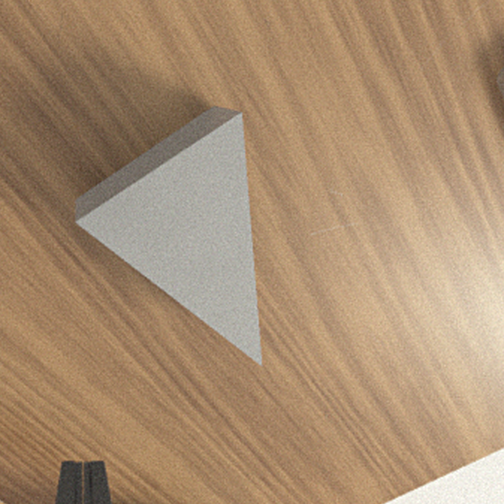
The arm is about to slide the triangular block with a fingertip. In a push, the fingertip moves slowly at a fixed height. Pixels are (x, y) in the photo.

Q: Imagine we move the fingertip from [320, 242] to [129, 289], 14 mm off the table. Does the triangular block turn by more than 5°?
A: Yes.
